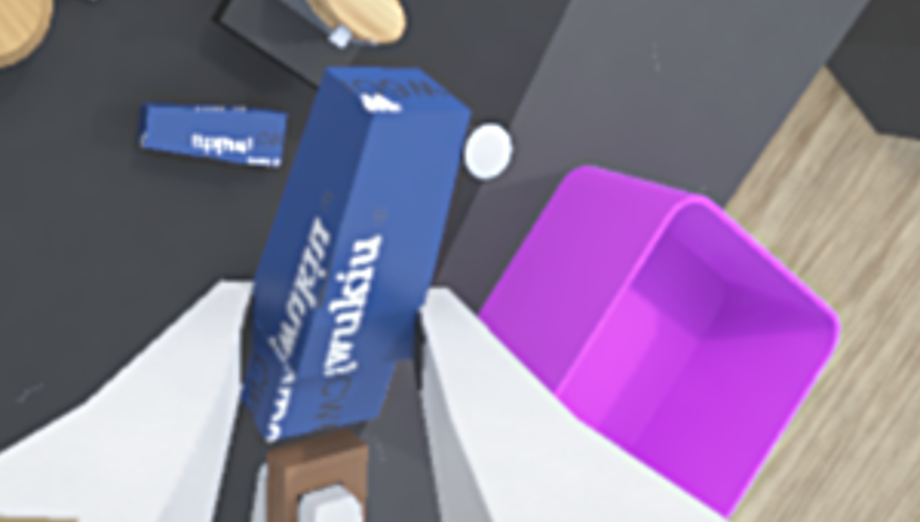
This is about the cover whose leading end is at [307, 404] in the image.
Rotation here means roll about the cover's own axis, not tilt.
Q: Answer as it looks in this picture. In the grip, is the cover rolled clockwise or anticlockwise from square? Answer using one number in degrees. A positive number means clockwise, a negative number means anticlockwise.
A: -30
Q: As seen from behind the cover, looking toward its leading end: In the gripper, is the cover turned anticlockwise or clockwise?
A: Anticlockwise
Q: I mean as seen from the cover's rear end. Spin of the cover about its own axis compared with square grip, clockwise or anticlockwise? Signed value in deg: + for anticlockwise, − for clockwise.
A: 30
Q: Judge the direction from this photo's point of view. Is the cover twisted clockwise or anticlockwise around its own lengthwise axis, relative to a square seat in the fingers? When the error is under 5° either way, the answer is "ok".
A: Anticlockwise
